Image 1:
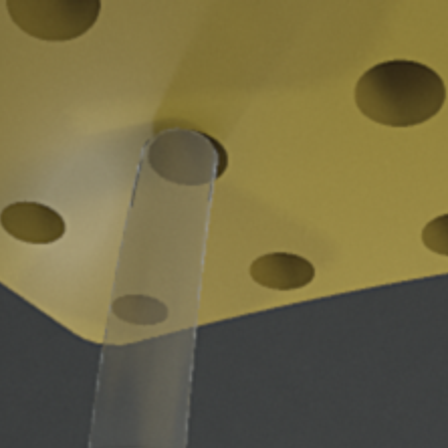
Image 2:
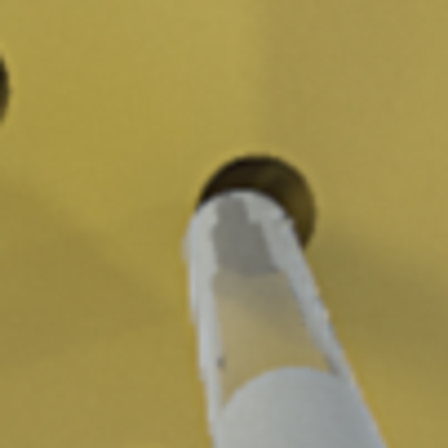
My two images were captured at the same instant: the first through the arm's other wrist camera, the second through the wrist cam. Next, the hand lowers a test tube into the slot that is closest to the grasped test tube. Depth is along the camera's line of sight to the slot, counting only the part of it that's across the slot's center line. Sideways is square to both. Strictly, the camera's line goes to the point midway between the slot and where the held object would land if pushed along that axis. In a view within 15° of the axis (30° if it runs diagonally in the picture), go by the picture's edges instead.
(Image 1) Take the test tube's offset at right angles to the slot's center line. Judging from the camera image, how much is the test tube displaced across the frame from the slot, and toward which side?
1 mm toward the left
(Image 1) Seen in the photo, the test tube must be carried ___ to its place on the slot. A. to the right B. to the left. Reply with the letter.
A
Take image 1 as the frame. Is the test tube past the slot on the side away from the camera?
No
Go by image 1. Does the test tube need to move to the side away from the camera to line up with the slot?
Yes
